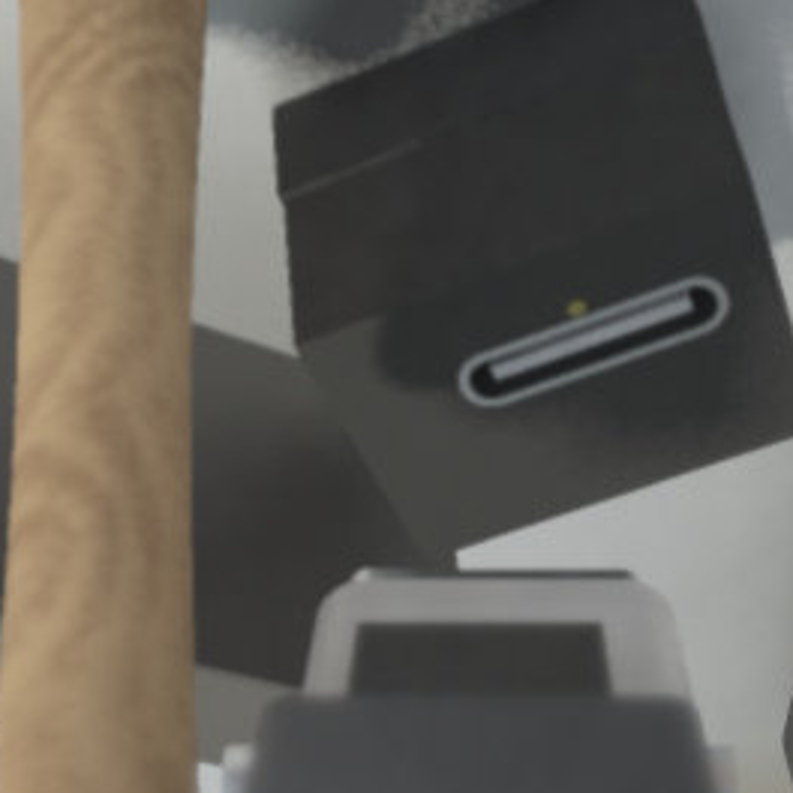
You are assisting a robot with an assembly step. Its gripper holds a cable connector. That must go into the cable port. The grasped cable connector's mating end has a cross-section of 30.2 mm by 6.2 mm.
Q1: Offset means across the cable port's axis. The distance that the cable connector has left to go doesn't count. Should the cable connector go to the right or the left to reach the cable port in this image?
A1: The right

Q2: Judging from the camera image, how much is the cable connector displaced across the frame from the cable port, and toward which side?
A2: 15.4 mm toward the left

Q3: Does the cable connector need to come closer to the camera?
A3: No.

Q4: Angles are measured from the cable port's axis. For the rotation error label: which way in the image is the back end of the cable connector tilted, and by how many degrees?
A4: Left, 2°

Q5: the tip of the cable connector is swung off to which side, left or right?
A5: right

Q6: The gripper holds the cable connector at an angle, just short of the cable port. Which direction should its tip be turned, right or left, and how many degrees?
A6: Left, 2 degrees

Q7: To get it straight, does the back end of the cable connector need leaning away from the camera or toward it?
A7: Away from the camera

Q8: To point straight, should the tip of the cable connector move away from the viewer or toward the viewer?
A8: toward

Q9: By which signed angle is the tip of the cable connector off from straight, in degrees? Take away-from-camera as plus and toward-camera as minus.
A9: +24°

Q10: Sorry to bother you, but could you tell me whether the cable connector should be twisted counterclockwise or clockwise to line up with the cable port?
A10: Counterclockwise

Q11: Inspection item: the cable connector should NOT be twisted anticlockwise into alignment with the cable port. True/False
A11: False
